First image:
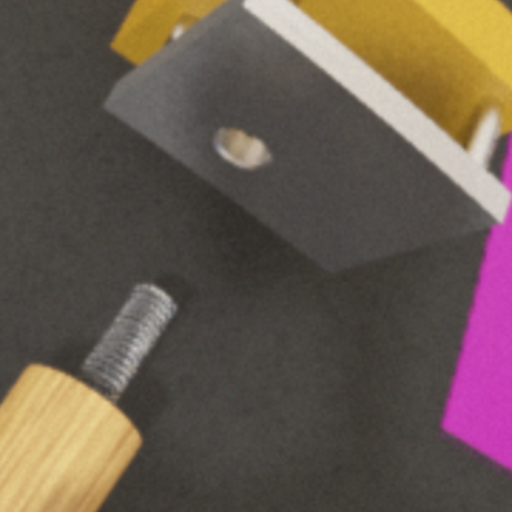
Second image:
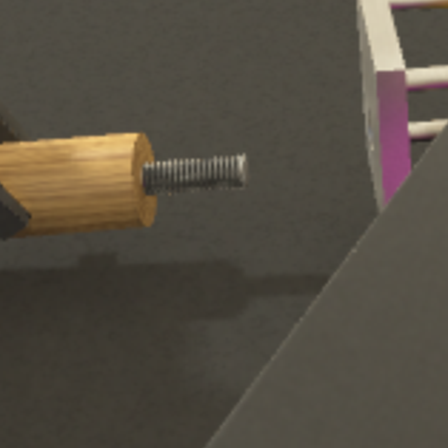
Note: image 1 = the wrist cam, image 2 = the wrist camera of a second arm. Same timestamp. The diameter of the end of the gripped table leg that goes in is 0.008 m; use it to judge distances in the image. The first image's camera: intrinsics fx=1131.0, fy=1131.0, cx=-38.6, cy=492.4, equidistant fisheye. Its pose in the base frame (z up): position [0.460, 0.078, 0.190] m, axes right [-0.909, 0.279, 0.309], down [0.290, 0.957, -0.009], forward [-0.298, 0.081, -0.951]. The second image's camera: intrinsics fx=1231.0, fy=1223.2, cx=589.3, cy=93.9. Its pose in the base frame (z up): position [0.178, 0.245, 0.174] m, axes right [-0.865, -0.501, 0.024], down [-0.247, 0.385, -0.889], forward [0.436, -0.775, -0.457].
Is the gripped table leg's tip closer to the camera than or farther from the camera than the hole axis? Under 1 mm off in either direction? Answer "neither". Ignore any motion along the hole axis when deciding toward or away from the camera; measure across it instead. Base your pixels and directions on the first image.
farther
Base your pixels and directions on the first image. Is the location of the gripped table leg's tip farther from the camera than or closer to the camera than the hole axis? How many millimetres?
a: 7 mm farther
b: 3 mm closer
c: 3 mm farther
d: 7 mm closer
a
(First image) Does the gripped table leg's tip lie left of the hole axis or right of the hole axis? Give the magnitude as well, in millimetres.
left, 2 mm
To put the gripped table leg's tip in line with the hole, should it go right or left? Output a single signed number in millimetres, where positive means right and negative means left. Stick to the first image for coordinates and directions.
2
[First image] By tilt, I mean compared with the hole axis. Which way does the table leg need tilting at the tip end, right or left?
Left
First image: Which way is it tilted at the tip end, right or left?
right
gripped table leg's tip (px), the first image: [156, 298]
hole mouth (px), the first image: [242, 149]
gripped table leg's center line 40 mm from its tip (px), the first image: [23, 494]
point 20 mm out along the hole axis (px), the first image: [196, 243]
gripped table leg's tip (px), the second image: [246, 171]
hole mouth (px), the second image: [370, 130]
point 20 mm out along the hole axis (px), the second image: [282, 139]
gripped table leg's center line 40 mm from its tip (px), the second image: [67, 186]
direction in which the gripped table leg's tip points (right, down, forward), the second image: [0.99, -0.08, 0.11]
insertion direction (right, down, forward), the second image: [0.97, -0.09, 0.23]
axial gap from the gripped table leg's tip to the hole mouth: 29 mm
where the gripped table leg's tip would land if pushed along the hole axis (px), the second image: [372, 158]
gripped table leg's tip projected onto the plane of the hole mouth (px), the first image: [223, 162]
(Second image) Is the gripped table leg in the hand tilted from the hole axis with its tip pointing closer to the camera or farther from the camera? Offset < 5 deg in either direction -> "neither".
closer
